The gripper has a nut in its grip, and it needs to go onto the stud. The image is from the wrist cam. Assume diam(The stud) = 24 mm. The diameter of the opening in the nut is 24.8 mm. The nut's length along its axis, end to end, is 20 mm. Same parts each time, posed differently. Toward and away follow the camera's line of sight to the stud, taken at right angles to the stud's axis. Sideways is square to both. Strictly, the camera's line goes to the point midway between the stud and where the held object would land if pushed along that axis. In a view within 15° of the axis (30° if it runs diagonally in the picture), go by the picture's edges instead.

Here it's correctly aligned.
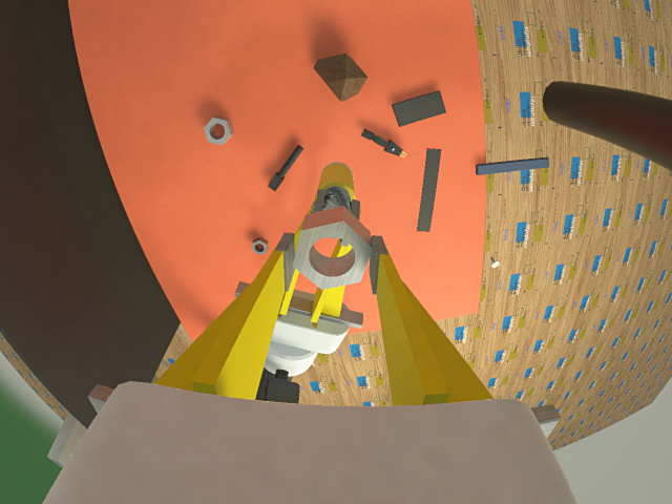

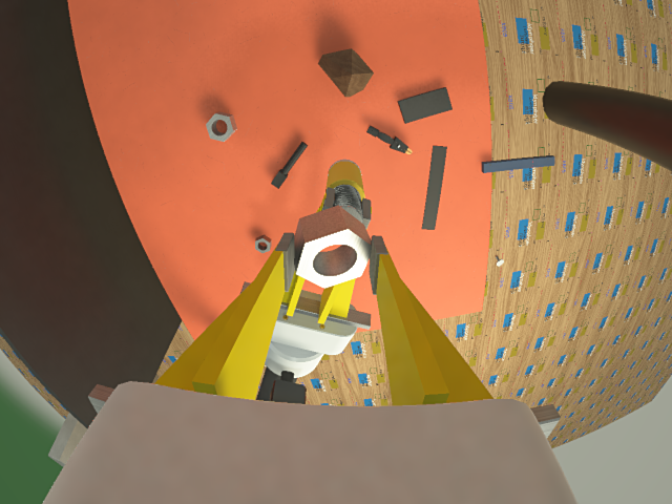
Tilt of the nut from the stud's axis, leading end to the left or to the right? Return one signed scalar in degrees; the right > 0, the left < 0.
-14.9
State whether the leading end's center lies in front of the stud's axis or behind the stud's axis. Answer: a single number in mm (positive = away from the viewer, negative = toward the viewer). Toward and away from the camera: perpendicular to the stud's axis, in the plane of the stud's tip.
0.5
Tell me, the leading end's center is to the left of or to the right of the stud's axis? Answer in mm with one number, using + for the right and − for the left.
-10.2

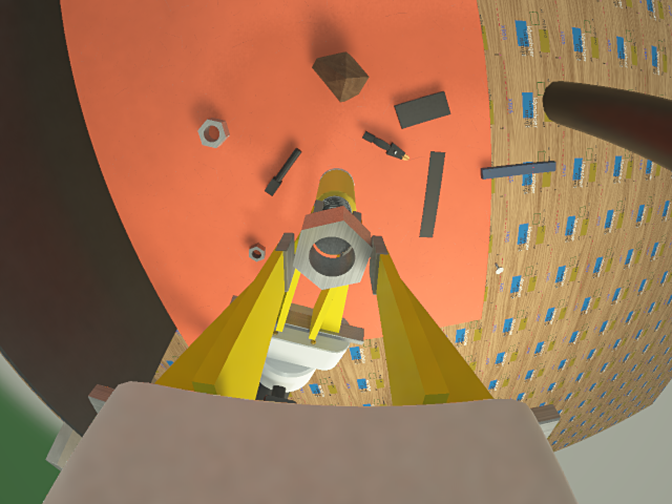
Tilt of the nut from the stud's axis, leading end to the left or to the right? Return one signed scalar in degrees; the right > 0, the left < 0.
0.0
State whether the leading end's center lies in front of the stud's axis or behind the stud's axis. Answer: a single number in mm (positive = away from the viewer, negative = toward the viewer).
0.3
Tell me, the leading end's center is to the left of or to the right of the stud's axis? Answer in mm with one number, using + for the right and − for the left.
0.0

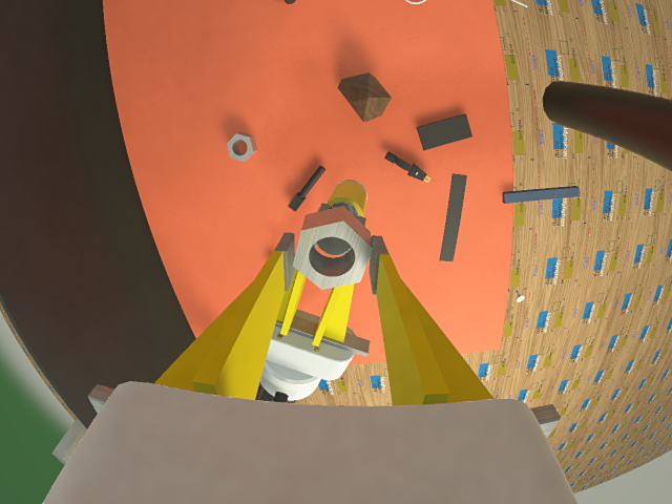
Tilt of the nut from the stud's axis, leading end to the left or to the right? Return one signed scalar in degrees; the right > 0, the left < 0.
-7.9
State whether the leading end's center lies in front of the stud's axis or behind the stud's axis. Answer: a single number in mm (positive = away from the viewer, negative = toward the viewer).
-2.0

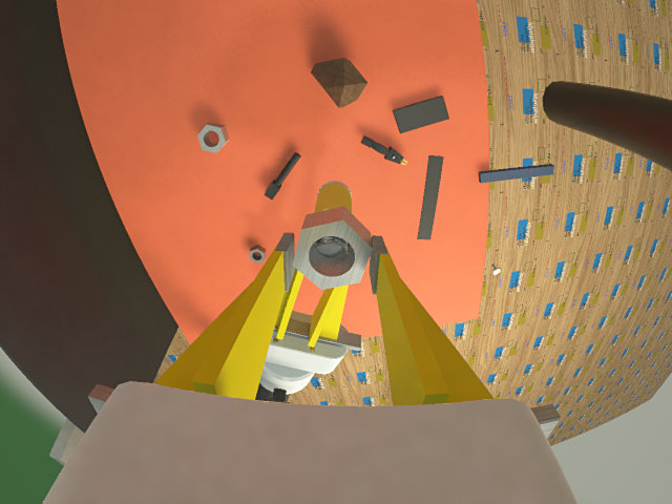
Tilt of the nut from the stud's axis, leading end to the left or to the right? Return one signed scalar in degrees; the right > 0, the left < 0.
1.3
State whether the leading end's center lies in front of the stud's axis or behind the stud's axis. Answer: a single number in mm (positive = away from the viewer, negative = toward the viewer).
-14.2
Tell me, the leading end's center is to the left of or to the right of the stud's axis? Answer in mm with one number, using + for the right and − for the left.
1.3

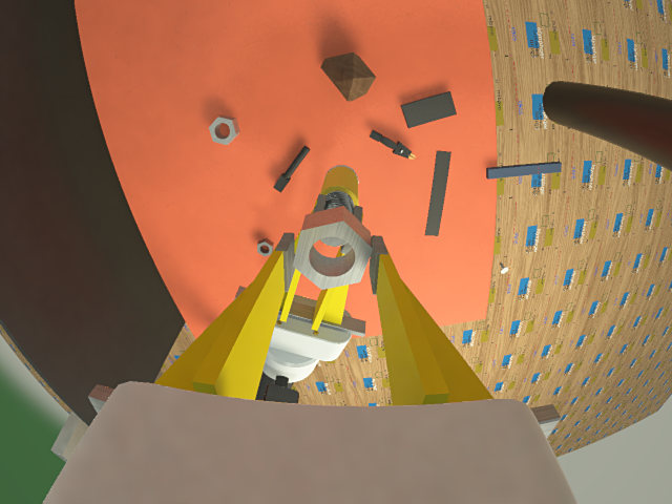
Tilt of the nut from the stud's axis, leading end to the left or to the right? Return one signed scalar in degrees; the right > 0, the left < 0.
-2.0
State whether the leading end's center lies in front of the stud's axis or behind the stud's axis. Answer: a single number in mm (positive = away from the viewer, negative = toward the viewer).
0.0
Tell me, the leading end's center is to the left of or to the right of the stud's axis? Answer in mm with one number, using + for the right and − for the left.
0.0

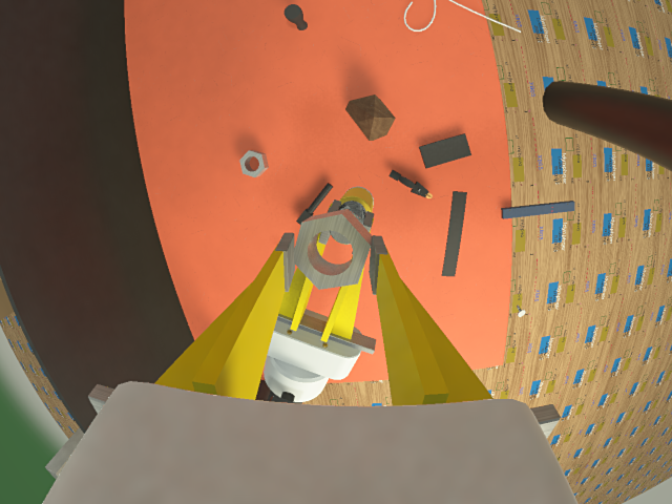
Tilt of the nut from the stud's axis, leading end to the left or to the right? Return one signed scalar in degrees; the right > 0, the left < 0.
3.3
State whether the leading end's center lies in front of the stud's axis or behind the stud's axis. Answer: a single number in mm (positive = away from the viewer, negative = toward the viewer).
3.4
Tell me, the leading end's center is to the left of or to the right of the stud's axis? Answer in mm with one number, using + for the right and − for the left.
-0.8

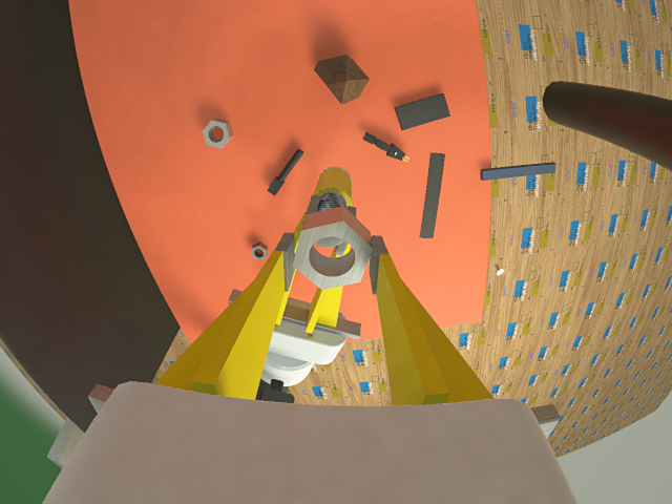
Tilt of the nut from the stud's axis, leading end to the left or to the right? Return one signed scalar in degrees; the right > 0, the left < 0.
-1.2
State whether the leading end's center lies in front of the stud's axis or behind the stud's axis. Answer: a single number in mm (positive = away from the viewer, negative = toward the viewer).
0.2
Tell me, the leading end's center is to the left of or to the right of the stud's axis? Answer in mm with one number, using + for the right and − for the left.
3.9
